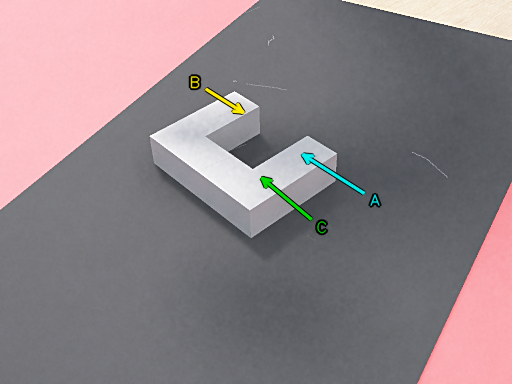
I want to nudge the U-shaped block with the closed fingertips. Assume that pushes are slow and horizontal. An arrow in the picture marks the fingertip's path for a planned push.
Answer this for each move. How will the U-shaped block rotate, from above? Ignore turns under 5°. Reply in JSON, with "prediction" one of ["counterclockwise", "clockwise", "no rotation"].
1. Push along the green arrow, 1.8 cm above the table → {"prediction": "no rotation"}
